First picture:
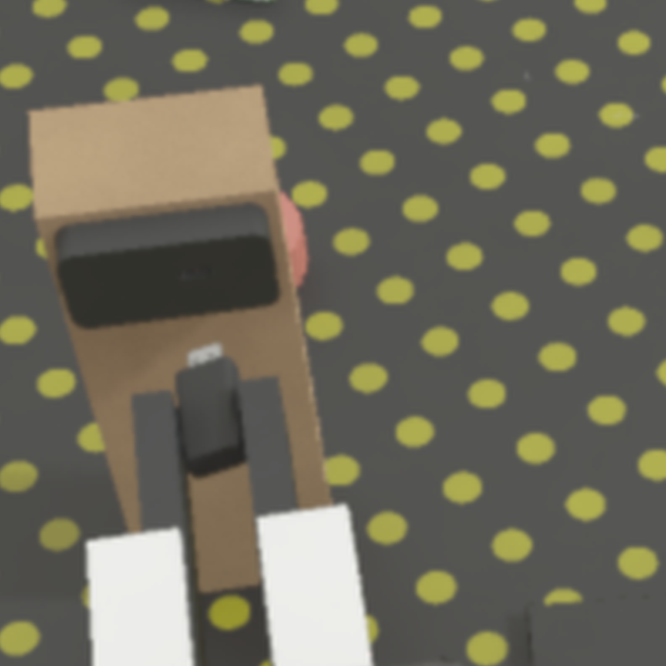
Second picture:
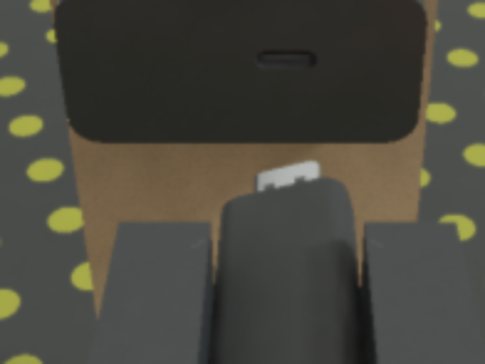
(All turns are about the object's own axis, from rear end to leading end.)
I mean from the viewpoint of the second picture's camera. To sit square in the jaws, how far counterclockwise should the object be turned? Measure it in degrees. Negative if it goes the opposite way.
-16
